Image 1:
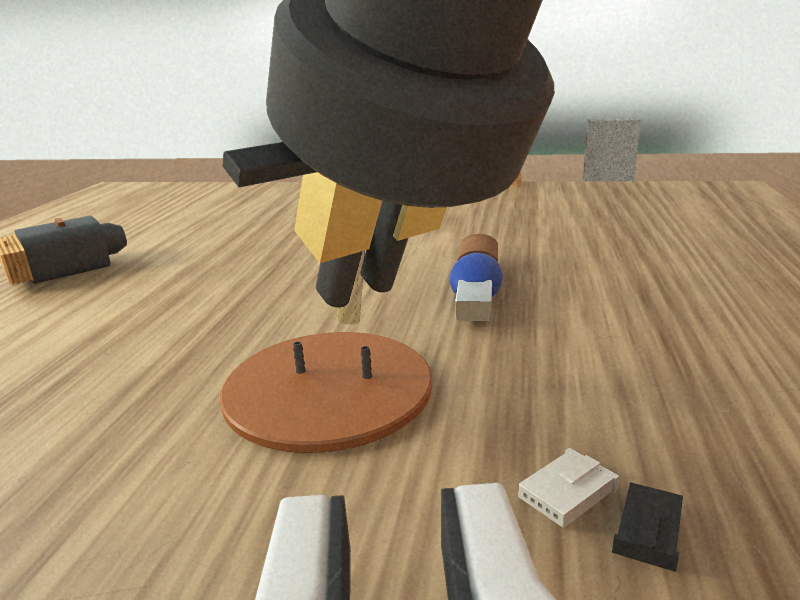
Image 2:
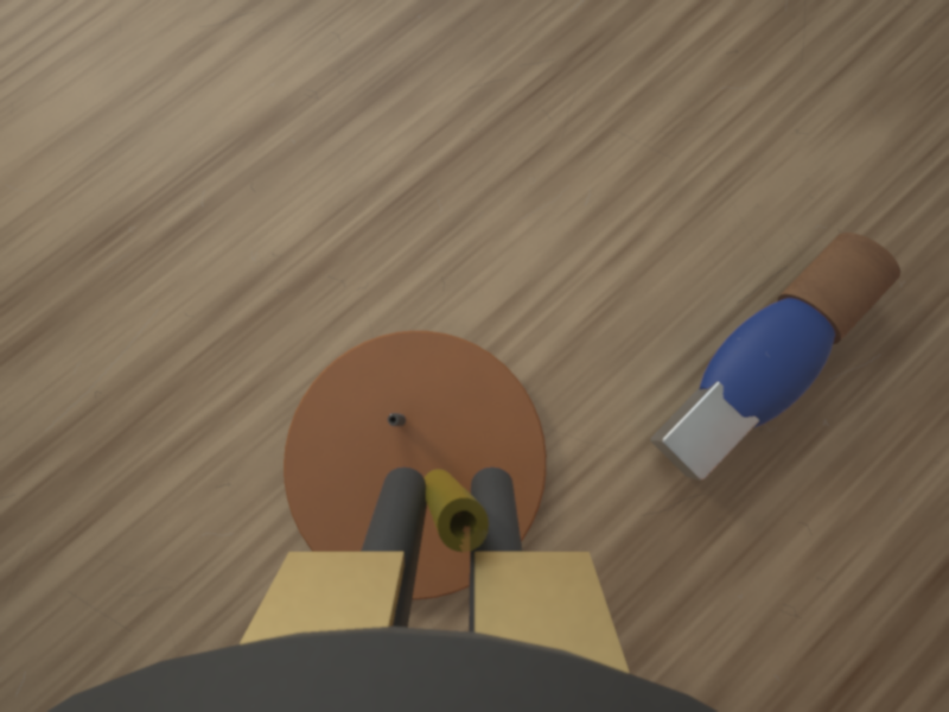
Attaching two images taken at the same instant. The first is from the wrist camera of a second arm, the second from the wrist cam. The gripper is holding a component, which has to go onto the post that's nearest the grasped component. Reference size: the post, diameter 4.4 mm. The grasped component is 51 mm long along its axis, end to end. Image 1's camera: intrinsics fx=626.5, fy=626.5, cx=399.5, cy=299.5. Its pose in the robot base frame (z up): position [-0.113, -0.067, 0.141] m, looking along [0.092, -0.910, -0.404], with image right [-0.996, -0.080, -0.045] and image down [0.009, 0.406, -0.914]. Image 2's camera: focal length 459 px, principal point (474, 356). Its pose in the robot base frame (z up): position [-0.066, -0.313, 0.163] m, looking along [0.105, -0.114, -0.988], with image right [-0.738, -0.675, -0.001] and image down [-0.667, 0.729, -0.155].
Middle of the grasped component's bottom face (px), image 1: (349, 320)
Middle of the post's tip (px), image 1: (365, 347)
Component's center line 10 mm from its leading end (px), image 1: (350, 297)
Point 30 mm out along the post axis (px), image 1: (360, 280)
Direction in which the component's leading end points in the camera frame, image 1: [-0.09, 0.94, 0.32]
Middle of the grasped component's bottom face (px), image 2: (438, 485)
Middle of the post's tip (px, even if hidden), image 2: (453, 496)
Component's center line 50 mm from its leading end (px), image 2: (462, 523)
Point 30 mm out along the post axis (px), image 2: (447, 515)
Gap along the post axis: 12.0 mm
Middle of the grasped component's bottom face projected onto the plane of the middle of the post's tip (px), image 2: (441, 480)
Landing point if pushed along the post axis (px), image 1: (351, 346)
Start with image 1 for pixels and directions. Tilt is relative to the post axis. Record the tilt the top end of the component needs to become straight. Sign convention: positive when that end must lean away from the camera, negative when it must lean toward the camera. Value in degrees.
-5°
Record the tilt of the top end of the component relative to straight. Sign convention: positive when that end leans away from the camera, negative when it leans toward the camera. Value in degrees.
5°
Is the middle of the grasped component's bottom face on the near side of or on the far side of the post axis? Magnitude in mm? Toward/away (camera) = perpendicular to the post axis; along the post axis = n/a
Far side, 2.0 mm
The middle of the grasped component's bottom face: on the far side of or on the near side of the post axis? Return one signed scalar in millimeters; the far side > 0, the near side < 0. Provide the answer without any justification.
+2.0
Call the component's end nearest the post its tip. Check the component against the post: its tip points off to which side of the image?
Left
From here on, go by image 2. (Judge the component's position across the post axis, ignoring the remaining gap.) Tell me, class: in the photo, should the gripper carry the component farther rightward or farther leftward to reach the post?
It should carry it farther rightward.
